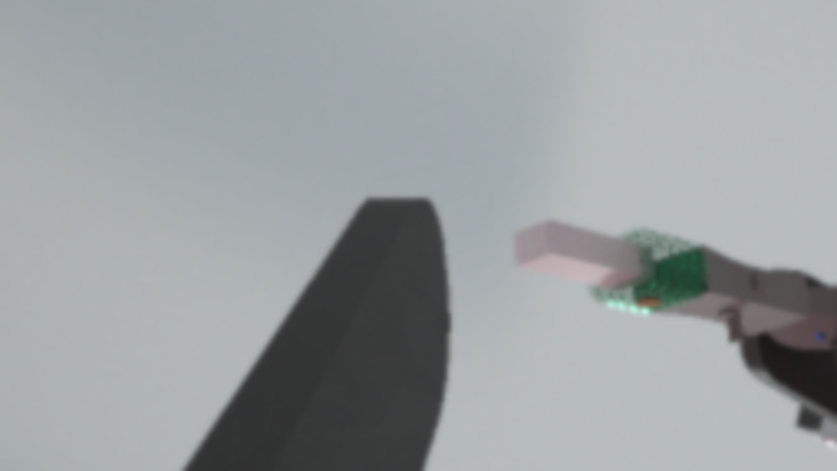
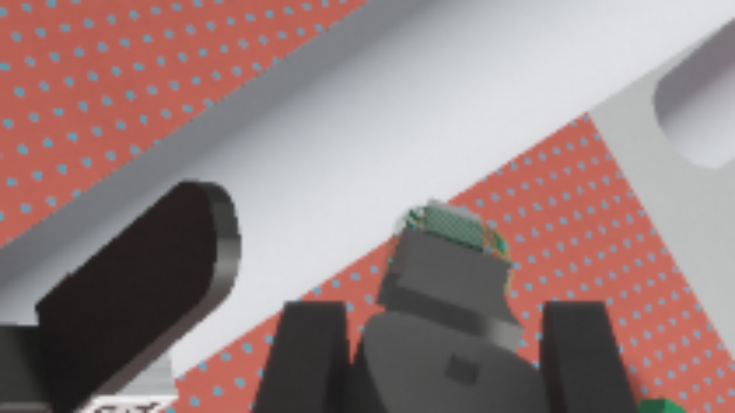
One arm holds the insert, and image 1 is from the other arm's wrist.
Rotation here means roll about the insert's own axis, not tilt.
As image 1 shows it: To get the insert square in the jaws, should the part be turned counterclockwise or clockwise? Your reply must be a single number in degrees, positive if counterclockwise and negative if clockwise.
-19

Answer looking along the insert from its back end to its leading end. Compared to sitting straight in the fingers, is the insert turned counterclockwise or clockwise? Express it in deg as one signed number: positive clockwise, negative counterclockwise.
+19

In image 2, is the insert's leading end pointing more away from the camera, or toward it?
Away

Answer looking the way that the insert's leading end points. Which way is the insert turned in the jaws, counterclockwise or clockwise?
Clockwise

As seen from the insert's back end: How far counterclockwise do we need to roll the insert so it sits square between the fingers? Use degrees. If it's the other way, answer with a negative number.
+19
